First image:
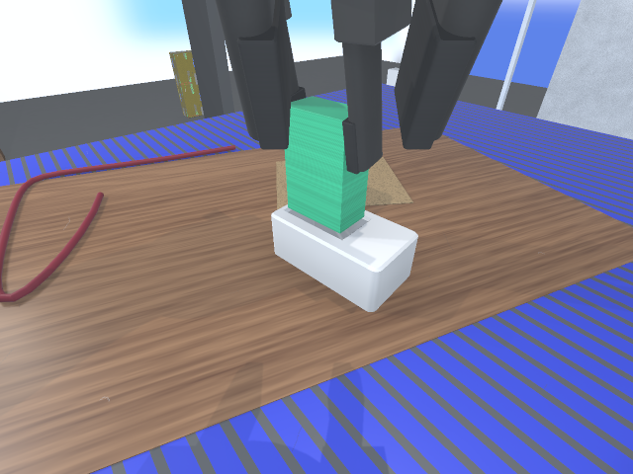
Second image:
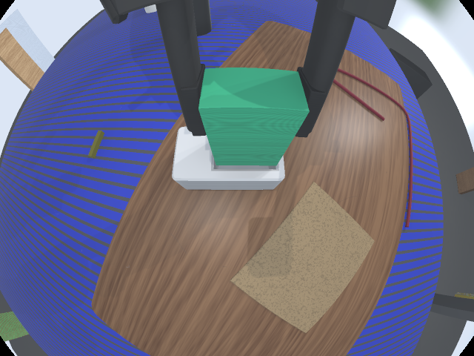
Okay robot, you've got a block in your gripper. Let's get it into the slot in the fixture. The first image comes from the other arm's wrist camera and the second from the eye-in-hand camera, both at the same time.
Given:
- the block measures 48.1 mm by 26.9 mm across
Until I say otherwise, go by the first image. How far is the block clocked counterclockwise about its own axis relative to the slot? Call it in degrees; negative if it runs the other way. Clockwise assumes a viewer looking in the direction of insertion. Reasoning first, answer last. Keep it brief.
Across its tip, its midline runs from [301, 201] to [352, 225]
Matched to the slot, that would run from [301, 201] to [352, 225]
So it's rolled about 0°
Answer: 0
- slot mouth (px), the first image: [326, 214]
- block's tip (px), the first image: [325, 212]
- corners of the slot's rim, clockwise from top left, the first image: [287, 210], [314, 195], [368, 219], [342, 237]
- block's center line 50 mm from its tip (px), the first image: [326, 144]
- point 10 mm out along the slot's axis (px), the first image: [327, 202]
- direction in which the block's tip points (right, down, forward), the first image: [0.00, 0.81, 0.58]
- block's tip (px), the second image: [246, 150]
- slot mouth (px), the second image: [245, 151]
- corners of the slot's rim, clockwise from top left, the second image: [215, 135], [273, 136], [276, 168], [213, 168]
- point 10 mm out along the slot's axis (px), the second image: [245, 146]
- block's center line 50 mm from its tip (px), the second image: [250, 113]
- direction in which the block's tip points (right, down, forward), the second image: [0.00, 0.27, 0.96]
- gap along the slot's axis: 1.4 mm
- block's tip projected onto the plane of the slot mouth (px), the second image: [246, 150]
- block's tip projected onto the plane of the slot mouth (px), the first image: [325, 214]
